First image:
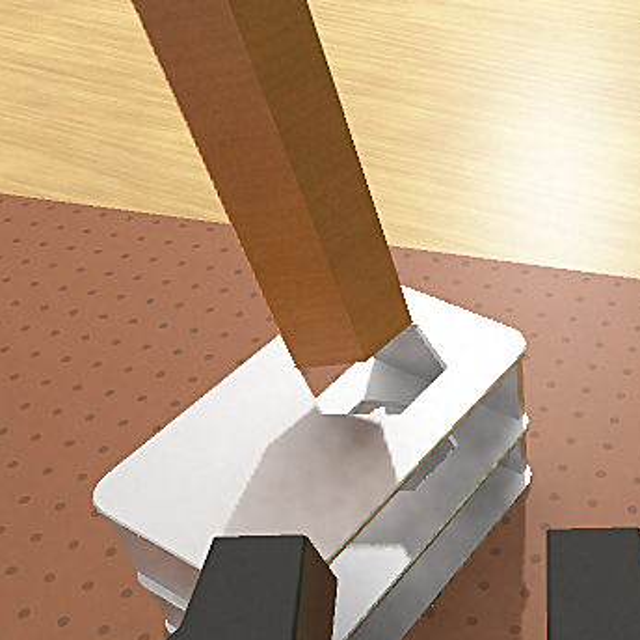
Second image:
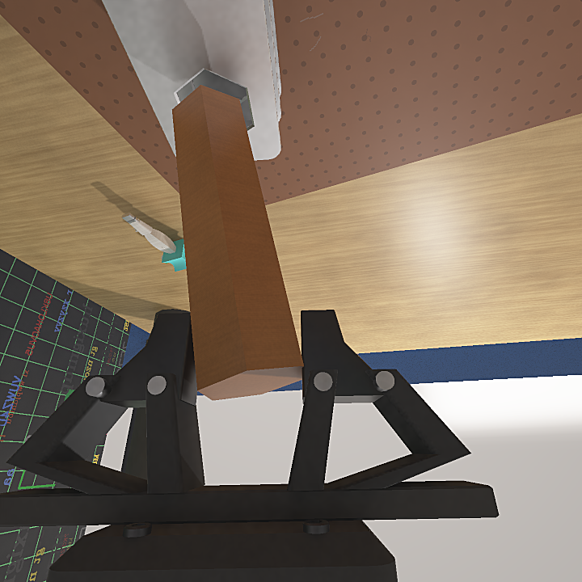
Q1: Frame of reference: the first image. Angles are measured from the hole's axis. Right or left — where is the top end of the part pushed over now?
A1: It is pushed over to the left.
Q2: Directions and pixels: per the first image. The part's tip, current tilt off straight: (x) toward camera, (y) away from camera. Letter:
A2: x
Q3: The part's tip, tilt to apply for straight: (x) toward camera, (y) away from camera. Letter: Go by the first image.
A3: y
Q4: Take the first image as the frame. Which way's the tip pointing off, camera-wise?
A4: Toward the camera.
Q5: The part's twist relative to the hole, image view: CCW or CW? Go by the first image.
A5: CW
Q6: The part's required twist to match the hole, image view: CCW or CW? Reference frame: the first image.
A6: CCW
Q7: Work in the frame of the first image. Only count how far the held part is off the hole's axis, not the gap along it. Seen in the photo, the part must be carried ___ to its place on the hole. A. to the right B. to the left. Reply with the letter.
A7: A
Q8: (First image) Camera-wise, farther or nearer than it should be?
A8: Nearer
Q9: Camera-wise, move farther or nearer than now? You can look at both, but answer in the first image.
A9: Farther
